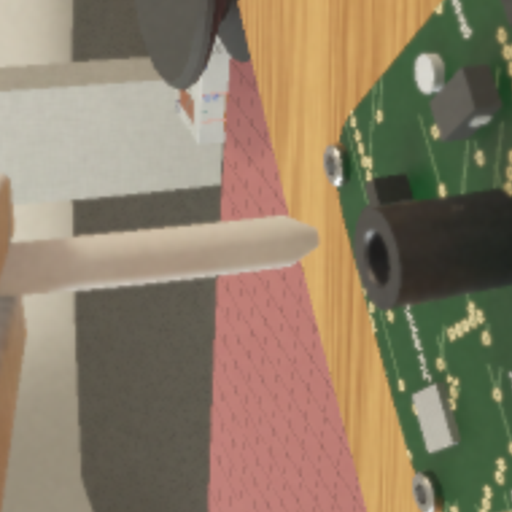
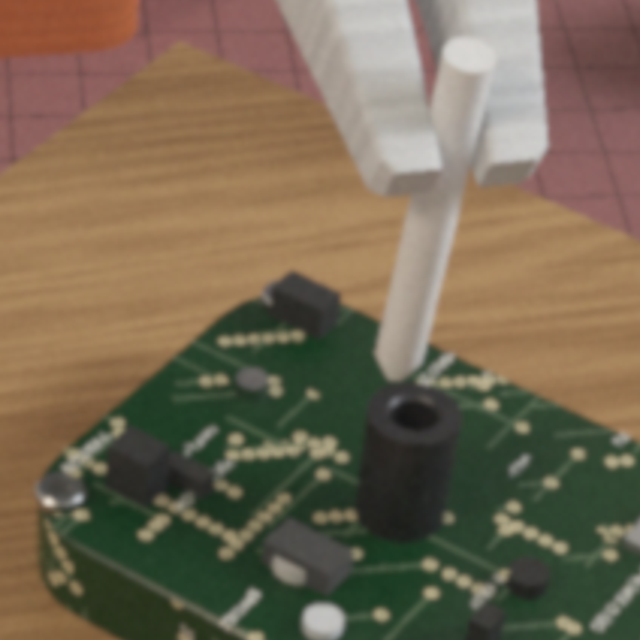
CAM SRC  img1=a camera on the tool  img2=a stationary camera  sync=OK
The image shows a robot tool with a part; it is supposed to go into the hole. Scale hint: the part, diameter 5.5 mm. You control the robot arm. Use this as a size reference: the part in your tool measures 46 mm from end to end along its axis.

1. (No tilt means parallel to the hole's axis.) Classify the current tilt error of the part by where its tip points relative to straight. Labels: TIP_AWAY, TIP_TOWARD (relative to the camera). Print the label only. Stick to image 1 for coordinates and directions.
TIP_TOWARD

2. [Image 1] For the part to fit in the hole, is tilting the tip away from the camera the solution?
Yes

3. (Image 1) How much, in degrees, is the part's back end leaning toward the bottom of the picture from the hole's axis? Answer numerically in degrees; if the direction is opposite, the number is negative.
-1.1

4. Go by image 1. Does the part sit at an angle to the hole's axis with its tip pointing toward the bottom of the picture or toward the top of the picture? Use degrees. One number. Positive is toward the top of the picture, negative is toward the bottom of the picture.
-1.1

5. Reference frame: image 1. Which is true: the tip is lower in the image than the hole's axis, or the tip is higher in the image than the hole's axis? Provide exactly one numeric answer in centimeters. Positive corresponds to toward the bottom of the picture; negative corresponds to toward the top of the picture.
-0.3

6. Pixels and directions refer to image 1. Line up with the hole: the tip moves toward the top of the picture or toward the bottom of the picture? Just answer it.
Down

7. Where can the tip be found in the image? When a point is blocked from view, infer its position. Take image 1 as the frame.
[316, 237]

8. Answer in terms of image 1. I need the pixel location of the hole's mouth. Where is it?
[376, 259]

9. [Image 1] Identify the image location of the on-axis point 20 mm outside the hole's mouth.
[201, 286]

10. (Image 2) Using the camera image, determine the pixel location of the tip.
[394, 374]

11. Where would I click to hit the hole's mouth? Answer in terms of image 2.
[414, 412]

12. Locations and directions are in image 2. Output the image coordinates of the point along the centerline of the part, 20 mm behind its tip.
[424, 247]

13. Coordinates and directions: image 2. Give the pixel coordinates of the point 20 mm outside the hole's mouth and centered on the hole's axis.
[434, 279]

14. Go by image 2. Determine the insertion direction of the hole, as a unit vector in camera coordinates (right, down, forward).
[-0.03, 0.66, 0.75]

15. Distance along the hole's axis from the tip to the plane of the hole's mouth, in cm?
0.7 cm

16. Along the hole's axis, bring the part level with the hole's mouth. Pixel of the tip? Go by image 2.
[388, 419]

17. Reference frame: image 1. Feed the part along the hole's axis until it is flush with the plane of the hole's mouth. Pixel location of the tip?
[375, 228]
